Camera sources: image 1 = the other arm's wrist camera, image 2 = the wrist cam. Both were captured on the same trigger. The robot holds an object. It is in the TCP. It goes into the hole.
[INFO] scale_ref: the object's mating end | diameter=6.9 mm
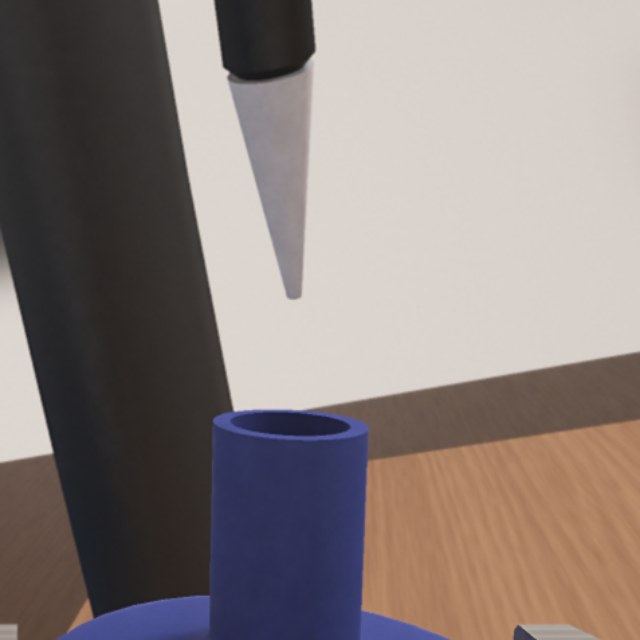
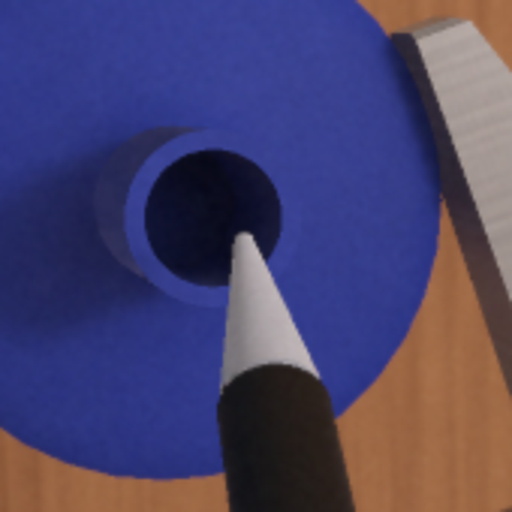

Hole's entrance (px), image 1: [289, 423]
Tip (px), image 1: [294, 296]
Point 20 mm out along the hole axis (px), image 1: [295, 208]
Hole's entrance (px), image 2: [213, 218]
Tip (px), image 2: [243, 241]
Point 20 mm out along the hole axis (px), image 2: [261, 235]
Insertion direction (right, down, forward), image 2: [-0.01, -0.01, 1.00]
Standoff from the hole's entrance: 12.1 mm
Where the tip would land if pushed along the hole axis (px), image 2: [215, 230]
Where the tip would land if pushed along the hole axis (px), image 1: [290, 425]

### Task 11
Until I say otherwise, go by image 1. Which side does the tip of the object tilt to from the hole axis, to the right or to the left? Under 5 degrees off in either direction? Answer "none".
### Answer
Right

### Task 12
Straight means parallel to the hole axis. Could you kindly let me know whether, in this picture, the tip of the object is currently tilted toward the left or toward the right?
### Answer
The tip is tilted toward the right.

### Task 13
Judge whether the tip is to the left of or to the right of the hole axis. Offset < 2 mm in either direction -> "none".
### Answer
none

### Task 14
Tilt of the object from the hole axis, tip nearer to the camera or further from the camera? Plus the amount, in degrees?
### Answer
Further, 25 degrees

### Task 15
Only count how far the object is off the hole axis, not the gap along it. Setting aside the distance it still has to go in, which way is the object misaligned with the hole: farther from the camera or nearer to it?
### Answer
Nearer

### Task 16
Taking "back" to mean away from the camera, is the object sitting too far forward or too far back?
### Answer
too far forward

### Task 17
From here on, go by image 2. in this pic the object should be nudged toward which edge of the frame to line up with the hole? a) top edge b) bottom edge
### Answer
a

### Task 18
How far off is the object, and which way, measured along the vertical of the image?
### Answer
1.0 mm toward the bottom

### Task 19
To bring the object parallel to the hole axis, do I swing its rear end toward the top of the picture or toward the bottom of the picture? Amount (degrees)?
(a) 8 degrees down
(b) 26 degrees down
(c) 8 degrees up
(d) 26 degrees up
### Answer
d

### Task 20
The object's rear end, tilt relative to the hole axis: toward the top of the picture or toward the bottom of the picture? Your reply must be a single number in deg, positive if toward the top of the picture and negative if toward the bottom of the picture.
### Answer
-26
